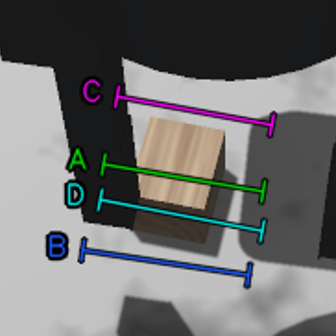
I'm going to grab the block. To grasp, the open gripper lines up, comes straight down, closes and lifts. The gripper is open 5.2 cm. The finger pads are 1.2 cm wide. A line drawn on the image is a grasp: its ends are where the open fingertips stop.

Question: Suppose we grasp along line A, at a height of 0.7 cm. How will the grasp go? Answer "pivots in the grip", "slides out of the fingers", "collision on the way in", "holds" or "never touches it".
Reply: holds
